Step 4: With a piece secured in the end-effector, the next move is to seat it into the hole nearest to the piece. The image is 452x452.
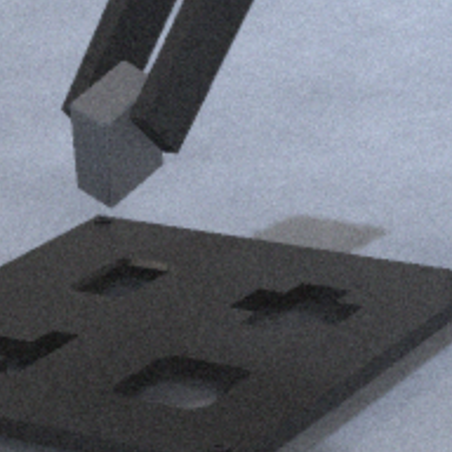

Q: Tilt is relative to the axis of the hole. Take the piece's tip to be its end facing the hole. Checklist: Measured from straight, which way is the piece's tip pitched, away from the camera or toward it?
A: The tip is pitched 27.3° away from the camera.

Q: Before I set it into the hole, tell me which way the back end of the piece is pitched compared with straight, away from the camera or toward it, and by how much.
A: Toward the camera by 27.3°

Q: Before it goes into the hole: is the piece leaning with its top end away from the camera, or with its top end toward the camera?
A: toward

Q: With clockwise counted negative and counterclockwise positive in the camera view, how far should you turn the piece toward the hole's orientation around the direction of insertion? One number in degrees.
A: +8.8°

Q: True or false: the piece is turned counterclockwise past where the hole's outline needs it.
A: False

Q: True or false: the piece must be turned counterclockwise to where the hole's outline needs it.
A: True

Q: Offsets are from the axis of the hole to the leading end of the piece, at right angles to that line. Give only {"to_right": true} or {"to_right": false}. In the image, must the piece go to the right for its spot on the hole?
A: {"to_right": false}

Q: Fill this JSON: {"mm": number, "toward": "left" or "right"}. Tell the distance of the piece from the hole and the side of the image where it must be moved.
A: {"mm": 2, "toward": "left"}
